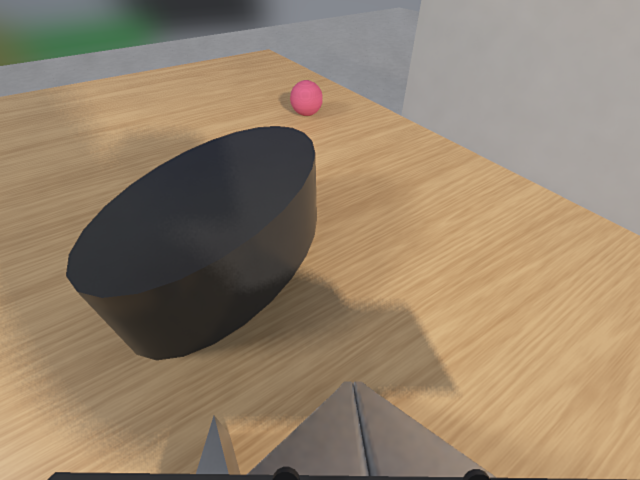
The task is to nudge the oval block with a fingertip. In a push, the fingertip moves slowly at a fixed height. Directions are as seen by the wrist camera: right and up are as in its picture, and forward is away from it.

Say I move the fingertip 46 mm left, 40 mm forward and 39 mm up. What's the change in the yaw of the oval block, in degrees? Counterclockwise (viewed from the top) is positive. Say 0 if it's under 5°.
0

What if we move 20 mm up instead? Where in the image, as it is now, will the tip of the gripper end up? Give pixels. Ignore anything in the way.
(352, 333)

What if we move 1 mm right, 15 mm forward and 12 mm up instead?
(352, 342)
